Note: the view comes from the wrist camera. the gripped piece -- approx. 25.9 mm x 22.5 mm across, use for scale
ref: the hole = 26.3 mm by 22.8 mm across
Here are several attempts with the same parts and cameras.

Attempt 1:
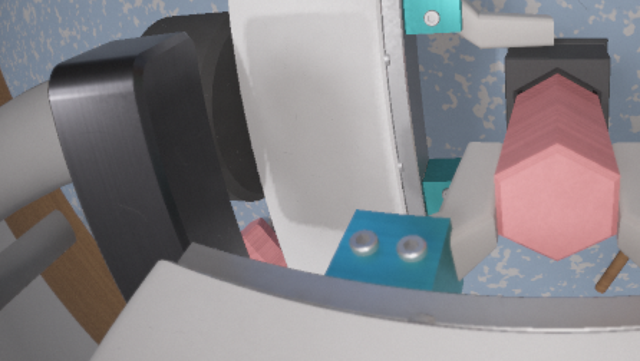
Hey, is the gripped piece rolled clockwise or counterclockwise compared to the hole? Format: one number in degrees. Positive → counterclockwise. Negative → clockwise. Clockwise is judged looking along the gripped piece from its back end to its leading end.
0.0
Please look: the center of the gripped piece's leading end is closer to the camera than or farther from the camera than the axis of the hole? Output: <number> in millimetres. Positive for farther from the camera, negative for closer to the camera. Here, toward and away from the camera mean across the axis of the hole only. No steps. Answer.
0.2
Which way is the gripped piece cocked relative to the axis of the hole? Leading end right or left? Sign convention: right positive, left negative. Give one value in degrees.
0.0
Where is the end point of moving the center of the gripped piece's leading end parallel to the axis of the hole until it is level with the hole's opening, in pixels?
(557, 116)

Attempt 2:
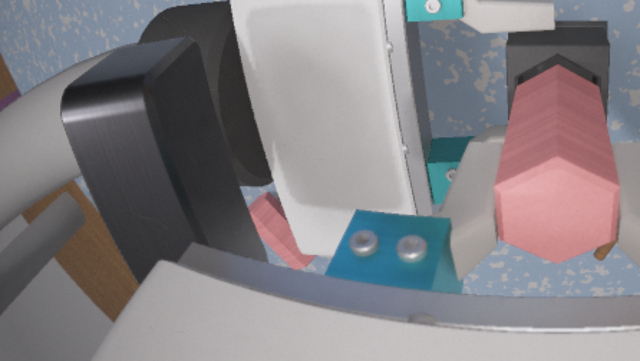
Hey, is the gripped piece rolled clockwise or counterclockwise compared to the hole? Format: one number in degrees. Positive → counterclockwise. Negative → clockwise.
0.0
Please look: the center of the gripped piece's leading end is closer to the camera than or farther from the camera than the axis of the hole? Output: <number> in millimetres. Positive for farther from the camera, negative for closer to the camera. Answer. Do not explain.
-0.1
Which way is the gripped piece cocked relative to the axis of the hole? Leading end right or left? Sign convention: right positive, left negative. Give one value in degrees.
0.1
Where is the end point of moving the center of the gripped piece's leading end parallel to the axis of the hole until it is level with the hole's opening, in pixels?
(557, 99)

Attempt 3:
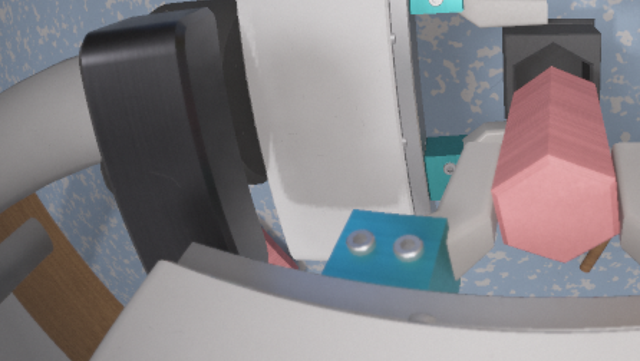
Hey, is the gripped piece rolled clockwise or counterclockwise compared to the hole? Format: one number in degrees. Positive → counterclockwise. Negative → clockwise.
7.2
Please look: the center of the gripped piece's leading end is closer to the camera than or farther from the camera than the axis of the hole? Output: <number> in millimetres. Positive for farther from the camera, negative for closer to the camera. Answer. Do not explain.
2.1
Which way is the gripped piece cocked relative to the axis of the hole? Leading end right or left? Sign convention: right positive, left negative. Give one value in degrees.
5.7
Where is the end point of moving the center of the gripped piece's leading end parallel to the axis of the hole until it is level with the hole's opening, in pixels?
(553, 94)

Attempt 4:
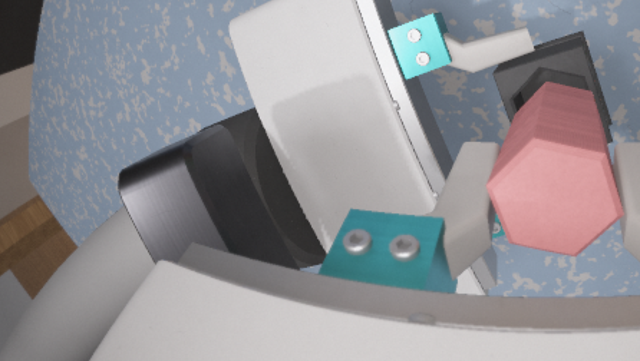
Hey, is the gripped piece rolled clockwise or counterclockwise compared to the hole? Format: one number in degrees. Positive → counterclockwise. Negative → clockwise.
-0.7
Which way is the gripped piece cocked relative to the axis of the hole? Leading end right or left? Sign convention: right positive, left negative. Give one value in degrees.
0.5
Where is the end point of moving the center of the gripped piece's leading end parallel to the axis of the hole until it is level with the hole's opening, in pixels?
(560, 109)

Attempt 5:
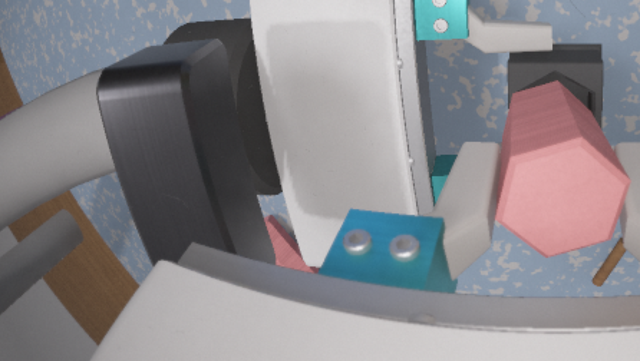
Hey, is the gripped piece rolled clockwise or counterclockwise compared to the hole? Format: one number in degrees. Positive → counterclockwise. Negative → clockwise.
-14.5
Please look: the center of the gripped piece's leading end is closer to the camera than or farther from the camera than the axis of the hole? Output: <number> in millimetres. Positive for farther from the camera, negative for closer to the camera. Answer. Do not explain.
-1.9
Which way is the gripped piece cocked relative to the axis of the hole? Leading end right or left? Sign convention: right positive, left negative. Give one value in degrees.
-4.8
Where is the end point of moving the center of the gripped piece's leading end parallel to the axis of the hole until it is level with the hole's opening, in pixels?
(547, 108)
